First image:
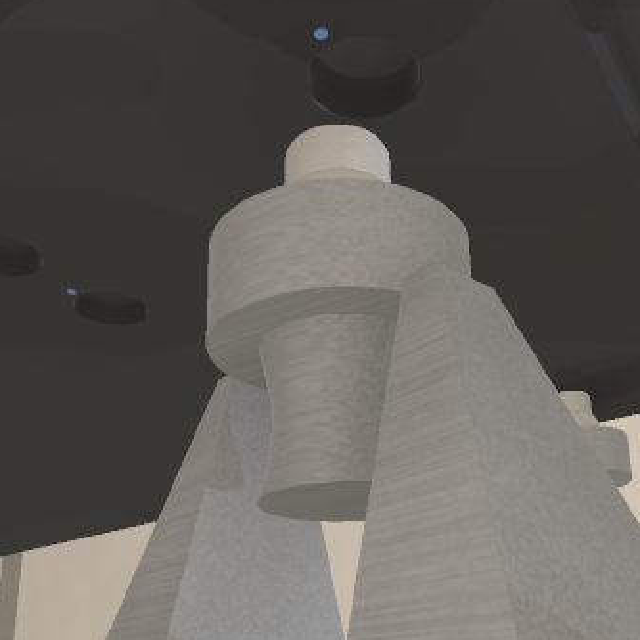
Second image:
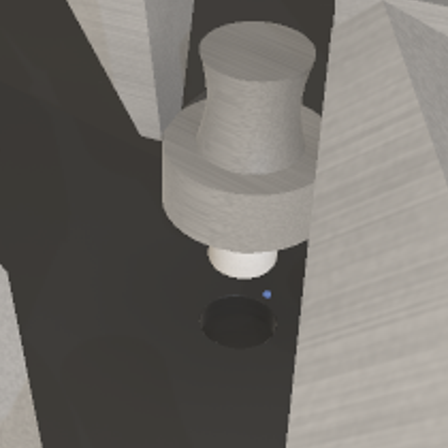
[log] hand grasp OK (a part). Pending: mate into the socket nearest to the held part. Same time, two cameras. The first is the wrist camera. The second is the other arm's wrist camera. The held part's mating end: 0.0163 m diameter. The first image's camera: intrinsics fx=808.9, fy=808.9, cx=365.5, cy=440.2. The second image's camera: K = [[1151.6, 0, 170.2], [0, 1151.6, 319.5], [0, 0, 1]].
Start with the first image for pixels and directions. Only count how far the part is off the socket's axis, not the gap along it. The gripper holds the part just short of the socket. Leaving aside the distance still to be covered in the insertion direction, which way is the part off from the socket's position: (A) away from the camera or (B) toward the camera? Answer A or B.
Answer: B

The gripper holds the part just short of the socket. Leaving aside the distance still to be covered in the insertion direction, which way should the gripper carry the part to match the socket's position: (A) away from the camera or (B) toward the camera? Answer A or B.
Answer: A

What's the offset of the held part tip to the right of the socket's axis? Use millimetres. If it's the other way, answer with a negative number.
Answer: -4.7

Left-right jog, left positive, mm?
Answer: -4.7 mm
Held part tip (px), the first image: (337, 157)
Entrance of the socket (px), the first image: (363, 81)
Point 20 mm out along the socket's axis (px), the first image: (367, 185)
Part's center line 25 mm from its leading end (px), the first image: (340, 301)
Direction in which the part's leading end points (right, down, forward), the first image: [-0.03, -0.95, 0.30]
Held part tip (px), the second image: (242, 256)
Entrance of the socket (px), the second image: (237, 321)
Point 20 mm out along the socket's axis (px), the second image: (242, 258)
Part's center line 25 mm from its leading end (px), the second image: (248, 171)
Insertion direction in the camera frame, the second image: [-0.01, 0.73, 0.69]
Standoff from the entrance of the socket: 16.2 mm
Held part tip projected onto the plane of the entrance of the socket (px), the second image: (238, 306)
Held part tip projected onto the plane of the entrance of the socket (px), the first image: (334, 73)
